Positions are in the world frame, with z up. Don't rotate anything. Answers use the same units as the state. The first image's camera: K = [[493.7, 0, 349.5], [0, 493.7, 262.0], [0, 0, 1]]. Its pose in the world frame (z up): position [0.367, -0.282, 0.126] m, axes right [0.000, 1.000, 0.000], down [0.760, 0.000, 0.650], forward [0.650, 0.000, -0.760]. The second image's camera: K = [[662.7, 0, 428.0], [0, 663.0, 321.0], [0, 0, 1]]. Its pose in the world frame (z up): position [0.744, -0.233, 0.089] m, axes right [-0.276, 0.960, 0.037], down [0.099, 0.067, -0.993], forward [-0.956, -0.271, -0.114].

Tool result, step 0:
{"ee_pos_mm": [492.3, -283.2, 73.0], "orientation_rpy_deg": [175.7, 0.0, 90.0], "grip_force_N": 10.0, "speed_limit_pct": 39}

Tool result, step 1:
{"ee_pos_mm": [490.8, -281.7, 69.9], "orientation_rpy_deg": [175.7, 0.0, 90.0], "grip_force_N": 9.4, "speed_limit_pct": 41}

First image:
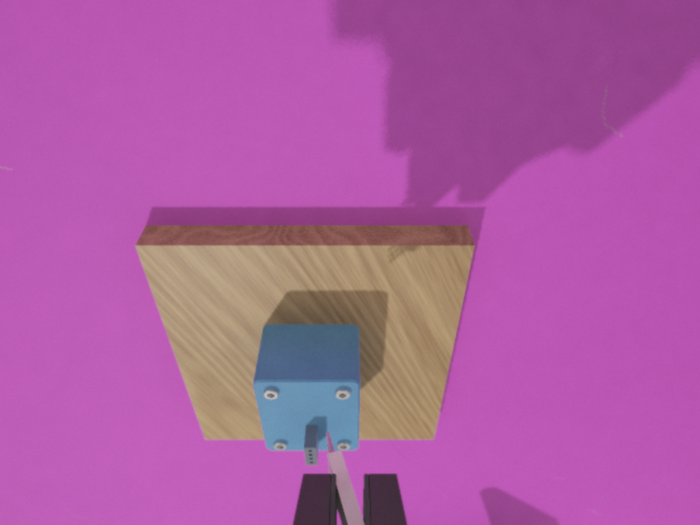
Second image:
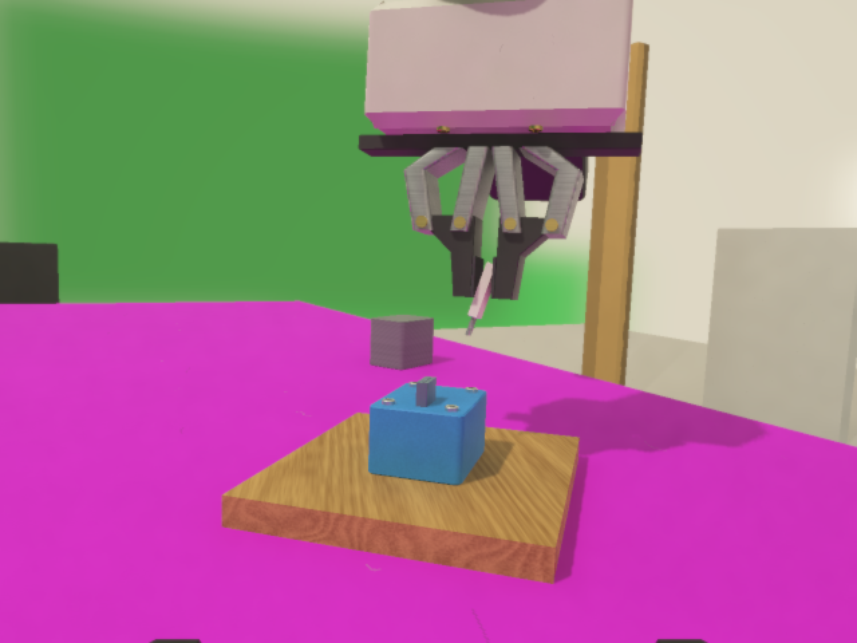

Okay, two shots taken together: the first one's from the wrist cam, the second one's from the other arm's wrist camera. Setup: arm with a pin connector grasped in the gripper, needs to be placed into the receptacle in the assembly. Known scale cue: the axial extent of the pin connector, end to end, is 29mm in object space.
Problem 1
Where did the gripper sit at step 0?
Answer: [492.3, -283.2, 73.0]
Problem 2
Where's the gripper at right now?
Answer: [490.8, -281.7, 69.9]
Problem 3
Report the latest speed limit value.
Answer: 41%
